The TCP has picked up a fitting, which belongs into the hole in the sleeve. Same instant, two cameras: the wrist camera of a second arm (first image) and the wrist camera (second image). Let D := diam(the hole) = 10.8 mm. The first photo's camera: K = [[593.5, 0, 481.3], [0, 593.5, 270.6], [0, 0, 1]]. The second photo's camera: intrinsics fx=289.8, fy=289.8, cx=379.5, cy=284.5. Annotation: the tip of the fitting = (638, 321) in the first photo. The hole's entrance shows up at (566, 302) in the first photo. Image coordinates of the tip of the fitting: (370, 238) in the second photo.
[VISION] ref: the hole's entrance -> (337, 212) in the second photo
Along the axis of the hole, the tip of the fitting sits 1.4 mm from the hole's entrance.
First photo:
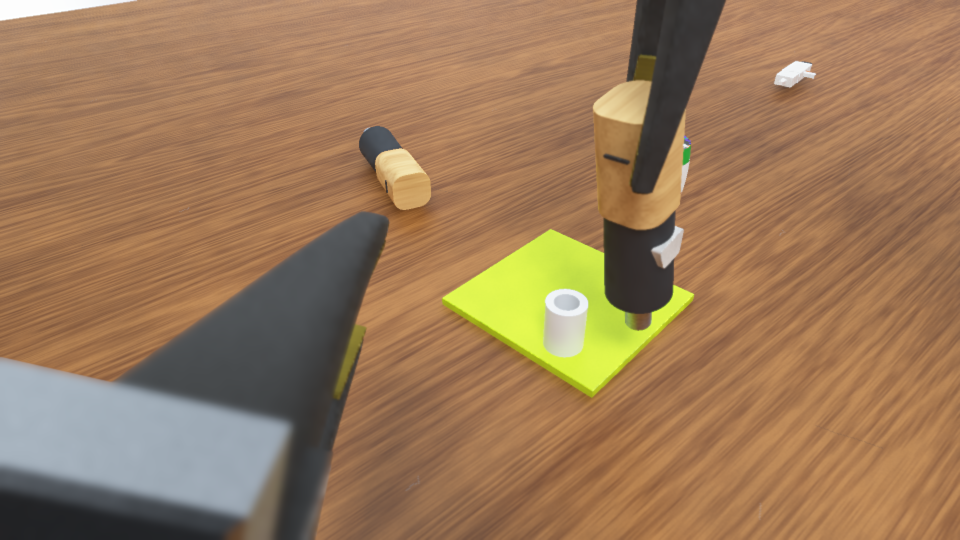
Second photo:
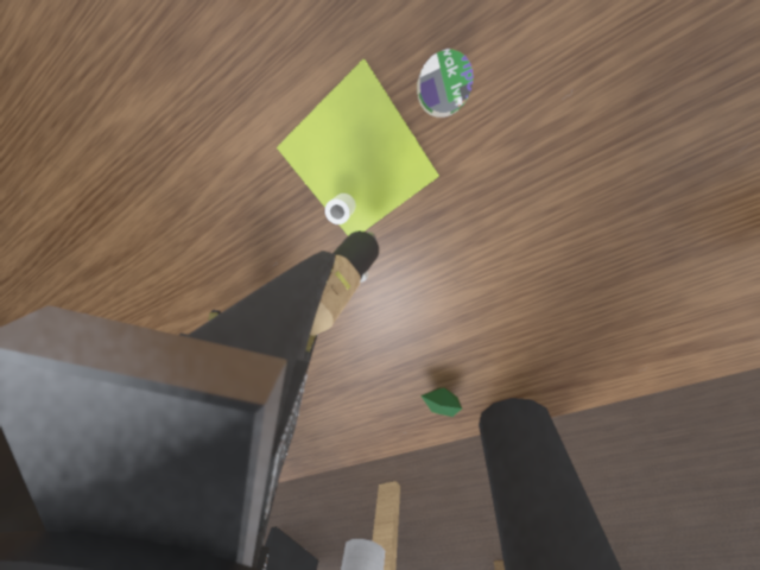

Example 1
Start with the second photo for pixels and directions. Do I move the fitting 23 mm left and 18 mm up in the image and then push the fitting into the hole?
Not yet. Swing the fitting's rear end 10 deg right and 4 deg up in the image, pivoting on its leading end. Then make that move, and push it straight in.

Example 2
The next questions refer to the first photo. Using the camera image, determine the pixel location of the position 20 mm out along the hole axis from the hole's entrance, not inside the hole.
(570, 261)

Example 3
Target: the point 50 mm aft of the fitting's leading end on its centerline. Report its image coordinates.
(638, 218)

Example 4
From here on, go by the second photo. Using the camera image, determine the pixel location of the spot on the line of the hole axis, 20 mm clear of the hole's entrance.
(329, 219)

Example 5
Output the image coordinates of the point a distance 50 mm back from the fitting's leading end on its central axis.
(342, 271)

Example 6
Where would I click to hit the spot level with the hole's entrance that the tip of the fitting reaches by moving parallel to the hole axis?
(370, 237)

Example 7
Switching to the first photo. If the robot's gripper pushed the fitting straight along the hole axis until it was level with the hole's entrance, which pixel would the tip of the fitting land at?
(637, 324)

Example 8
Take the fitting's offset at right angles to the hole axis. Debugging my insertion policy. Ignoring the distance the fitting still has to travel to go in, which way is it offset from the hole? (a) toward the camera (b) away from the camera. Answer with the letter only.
a

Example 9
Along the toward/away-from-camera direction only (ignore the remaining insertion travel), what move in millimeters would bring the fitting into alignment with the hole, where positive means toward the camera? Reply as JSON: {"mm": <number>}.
{"mm": -7}

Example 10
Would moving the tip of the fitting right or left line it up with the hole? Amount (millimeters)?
left, 28 mm

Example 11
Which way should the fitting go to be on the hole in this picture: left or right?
left
